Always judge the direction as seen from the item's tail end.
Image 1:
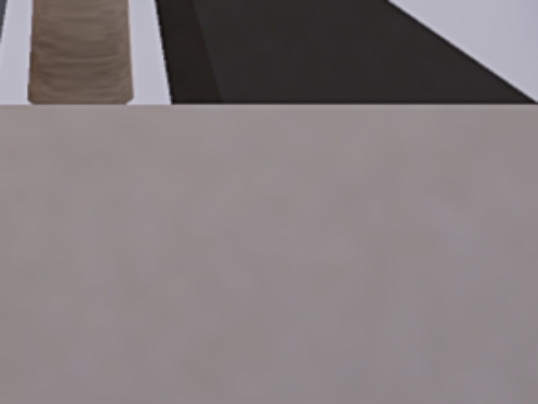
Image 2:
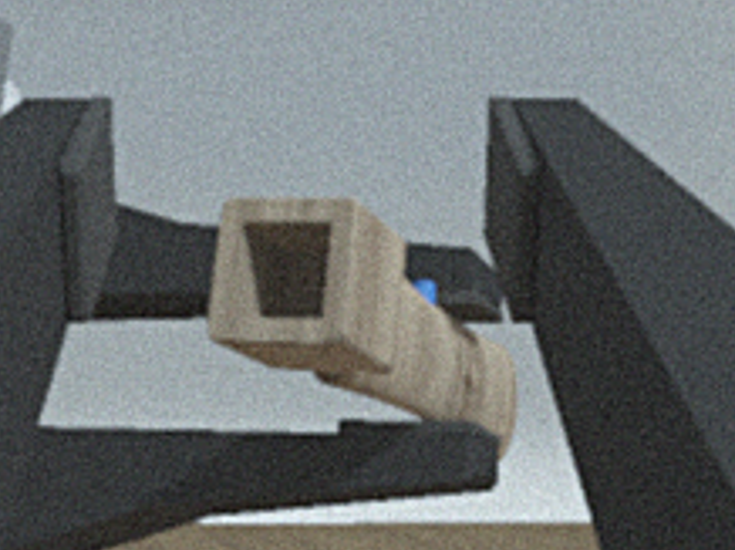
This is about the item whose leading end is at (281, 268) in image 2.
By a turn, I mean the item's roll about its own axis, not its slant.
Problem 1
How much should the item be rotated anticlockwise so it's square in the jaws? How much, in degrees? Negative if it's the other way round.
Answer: -2.3
